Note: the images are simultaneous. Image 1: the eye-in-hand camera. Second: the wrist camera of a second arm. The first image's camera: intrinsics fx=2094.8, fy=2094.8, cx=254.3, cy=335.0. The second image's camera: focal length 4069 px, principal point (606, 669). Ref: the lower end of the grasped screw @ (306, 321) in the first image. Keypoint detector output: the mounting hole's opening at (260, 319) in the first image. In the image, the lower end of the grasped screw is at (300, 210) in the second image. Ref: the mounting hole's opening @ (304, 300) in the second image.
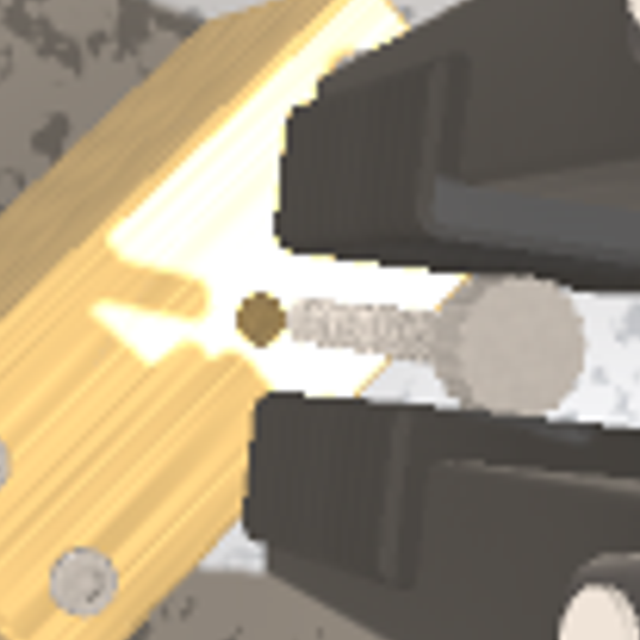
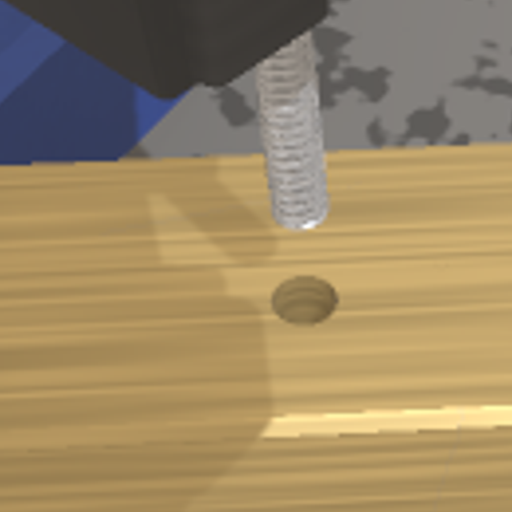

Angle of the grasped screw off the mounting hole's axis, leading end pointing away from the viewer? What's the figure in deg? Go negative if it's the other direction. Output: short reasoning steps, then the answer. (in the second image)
If it were straight, the grasped screw would be seen about 44° from end-on
It's seen about 43° from end-on
Its rear end leans 44 - 43 = 1° toward the viewer, so its leading end points away from the viewer
So: +1
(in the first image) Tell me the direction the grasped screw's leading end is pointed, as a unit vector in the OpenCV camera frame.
[-0.38, -0.06, 0.92]
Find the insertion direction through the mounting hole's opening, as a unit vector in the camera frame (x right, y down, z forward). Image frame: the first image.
[-0.40, -0.02, 0.92]
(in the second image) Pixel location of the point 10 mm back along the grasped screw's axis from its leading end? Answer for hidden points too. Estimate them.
(284, 68)
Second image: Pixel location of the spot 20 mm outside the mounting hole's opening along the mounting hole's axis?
(291, 14)
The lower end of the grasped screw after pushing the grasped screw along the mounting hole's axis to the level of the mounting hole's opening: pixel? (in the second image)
(304, 301)
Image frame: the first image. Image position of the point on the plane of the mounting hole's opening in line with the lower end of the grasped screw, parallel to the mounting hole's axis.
(261, 320)
